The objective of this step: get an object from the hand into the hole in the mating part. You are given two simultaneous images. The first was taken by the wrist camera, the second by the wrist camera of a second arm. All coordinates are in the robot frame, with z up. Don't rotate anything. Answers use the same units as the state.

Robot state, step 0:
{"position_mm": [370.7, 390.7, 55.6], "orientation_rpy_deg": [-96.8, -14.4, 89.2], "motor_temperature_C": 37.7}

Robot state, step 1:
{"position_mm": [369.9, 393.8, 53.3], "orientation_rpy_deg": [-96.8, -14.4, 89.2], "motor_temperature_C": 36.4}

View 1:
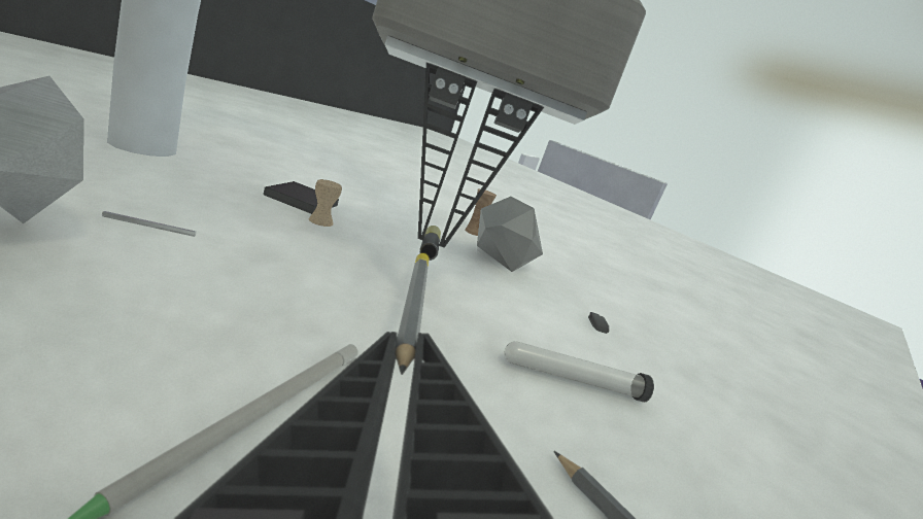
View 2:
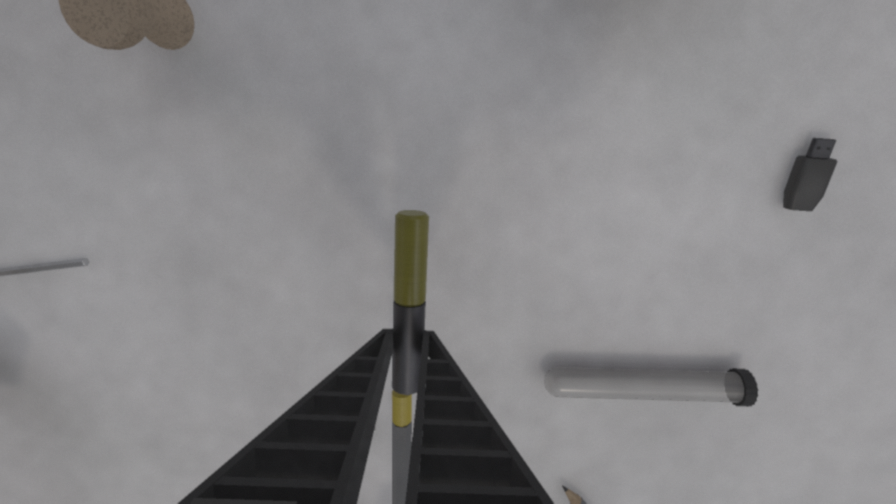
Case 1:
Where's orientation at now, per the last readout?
[-96.8, -14.4, 89.2]
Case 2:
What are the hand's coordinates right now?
[369.9, 393.8, 53.3]
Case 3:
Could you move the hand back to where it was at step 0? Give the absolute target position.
[370.7, 390.7, 55.6]
